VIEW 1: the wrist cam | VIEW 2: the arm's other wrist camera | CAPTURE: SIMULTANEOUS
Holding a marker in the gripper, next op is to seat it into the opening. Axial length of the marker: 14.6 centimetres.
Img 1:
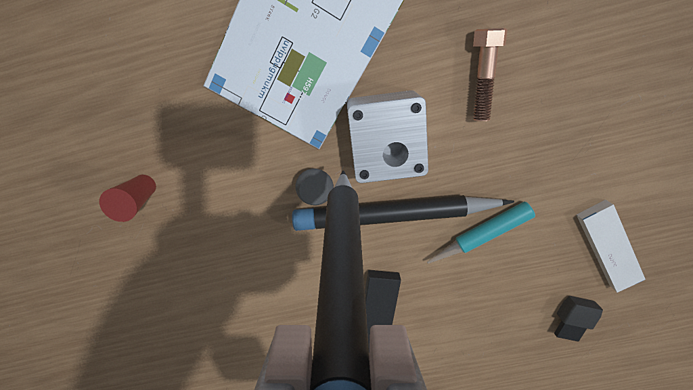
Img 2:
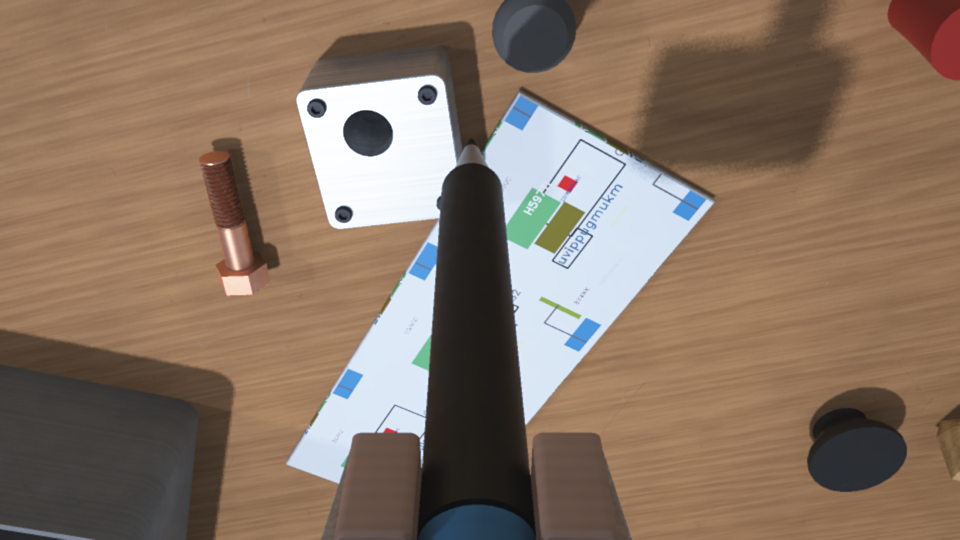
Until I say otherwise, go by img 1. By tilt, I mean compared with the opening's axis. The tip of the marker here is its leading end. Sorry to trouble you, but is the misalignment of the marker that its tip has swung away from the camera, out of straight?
No
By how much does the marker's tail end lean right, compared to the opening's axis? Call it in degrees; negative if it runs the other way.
-1
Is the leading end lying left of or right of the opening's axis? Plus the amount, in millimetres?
Left, 30.2 mm
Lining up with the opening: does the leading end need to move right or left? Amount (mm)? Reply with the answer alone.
Right, 30.2 mm
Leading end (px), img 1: (343, 171)
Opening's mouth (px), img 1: (395, 154)
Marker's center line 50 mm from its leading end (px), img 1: (342, 218)
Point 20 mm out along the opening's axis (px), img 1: (400, 165)
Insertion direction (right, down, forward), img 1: [0.00, -0.39, 0.92]
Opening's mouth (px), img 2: (368, 133)
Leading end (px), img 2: (471, 140)
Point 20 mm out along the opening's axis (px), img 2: (359, 164)
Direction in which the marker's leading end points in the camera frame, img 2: [-0.01, -0.50, 0.87]
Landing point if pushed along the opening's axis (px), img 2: (471, 118)
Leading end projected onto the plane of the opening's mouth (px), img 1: (343, 162)
